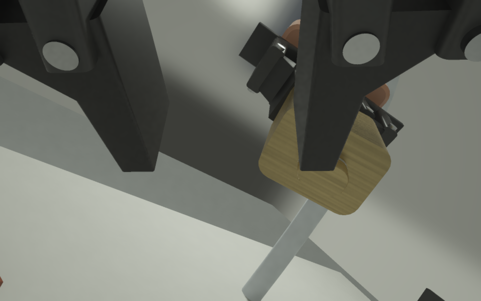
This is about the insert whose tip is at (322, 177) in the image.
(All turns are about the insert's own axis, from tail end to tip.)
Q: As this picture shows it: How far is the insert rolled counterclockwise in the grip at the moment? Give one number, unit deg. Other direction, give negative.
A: 7
